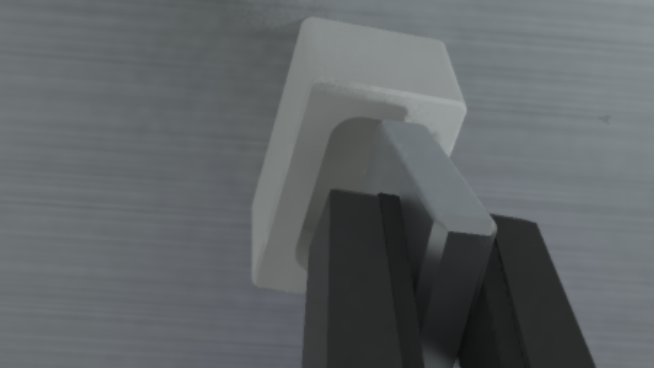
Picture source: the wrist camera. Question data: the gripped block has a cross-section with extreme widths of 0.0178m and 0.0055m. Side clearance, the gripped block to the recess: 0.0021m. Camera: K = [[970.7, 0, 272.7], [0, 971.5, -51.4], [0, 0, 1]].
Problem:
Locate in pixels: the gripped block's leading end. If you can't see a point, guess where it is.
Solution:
(382, 198)
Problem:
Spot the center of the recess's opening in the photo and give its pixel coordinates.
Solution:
(355, 201)
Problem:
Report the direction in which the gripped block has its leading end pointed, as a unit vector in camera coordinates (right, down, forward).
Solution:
[-0.15, -0.24, 0.96]
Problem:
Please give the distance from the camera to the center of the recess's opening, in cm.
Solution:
11.0 cm
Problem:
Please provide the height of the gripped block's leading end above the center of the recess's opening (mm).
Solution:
5.1 mm
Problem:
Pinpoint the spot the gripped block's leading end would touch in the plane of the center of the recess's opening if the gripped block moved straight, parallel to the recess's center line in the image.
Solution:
(376, 165)
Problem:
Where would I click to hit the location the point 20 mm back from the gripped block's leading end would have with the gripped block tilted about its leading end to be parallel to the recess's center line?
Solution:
(413, 357)
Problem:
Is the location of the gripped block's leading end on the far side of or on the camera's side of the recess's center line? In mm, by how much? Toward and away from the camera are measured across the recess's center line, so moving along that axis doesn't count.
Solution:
Camera's side, 4.3 mm
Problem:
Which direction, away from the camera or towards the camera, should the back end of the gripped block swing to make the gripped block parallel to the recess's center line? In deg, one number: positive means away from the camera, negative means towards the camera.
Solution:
10
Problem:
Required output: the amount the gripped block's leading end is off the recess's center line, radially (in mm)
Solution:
5.2 mm
